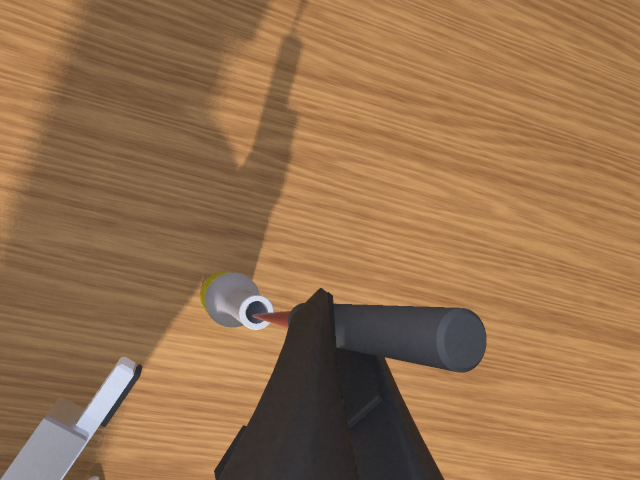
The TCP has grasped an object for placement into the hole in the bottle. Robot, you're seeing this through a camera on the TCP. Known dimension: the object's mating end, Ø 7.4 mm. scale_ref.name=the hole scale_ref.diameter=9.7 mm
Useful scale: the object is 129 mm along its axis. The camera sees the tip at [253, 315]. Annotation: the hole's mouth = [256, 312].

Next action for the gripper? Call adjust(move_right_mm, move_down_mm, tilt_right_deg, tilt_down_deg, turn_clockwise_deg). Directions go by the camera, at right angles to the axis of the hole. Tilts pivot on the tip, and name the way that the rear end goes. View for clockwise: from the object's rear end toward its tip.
adjust(2.3, -0.7, -8, 3, 0)
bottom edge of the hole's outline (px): [256, 323]
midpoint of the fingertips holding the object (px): [333, 322]
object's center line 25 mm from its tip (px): [274, 317]
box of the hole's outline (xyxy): [245, 301, 267, 323]
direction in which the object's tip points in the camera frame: [-0.42, 0.10, 0.90]

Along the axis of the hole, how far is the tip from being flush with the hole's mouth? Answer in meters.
Can't tell exactly when looking along the axis: roughly 0.0000 to 0.0160 m. A look from the side would settle it.
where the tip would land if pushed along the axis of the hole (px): [251, 314]
